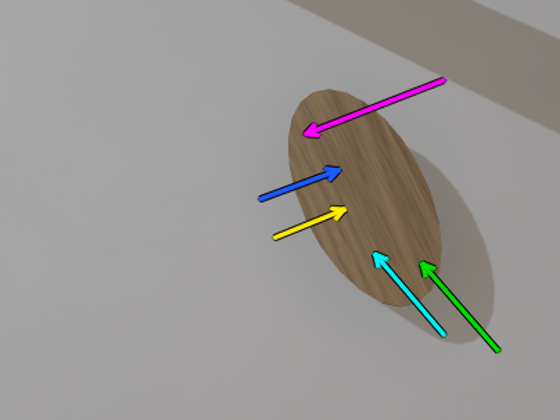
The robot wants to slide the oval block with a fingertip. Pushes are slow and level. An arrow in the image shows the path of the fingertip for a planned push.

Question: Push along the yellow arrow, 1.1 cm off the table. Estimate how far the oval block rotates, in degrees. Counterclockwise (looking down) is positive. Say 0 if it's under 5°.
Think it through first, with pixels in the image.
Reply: The push goes from (274, 237) to (344, 209).
In the image, it goes mostly right.
The center of mass is at (365, 199).
The push's line passes through the center of mass.
Pushing right, through the center of mass, slides it with almost no turn.
Answer: 0
